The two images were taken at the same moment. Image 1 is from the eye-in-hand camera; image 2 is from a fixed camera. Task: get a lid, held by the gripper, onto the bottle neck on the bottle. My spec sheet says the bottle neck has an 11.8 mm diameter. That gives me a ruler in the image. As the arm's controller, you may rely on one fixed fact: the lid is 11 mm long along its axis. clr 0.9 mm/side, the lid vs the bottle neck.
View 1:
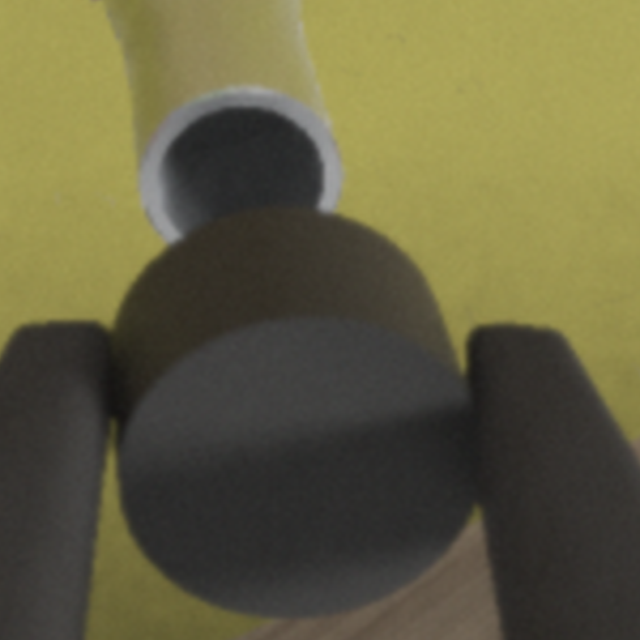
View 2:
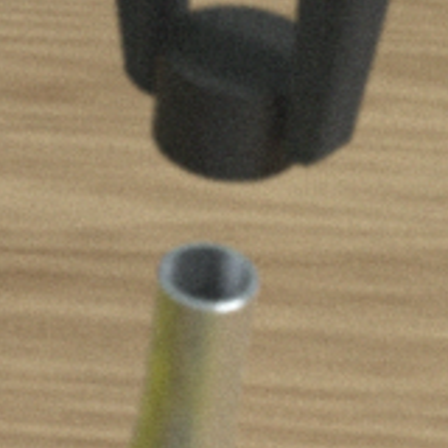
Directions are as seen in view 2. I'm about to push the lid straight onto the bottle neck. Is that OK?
Yes. It's lined up and straight, so guide it straight on.
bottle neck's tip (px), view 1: (241, 181)
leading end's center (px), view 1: (276, 352)
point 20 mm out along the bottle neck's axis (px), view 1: (278, 355)
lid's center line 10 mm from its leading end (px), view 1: (300, 460)
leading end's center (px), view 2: (227, 137)
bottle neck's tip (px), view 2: (208, 273)
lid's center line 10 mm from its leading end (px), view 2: (239, 58)
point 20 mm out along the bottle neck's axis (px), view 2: (229, 131)
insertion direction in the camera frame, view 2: [-0.07, 0.69, 0.72]
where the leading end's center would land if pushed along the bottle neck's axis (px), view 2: (207, 274)
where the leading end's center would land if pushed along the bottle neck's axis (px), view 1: (241, 185)
